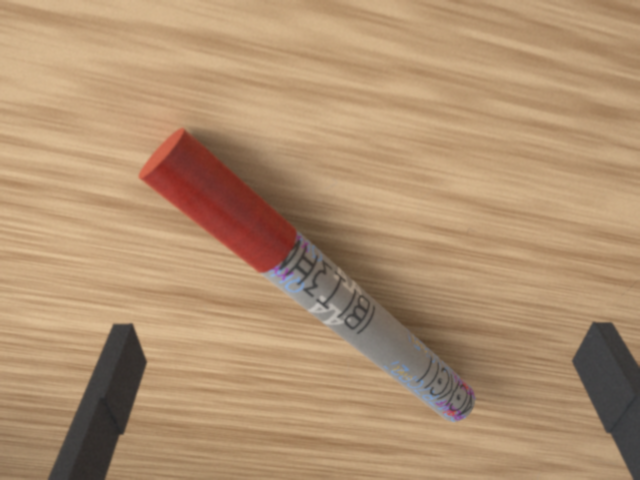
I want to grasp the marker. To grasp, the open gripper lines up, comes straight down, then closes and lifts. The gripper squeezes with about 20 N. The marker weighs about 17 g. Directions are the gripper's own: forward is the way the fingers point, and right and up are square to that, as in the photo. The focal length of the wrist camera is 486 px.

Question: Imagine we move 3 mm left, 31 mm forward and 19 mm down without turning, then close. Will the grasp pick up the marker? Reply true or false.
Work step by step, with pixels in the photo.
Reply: Open fingertips: (174, 301) and (509, 300)
Their height above the table: 6 mm
Way in: clear.
The fingers overlap it by 10 mm from their tips.
Width at the pads: 32 mm
Once gripped, the pads press on it head-on.
Weight: about 17 g
Center of mass: (341, 304), 0 mm horizontally from the middle of where it's gripped
The pads can hold that.
Answer: true
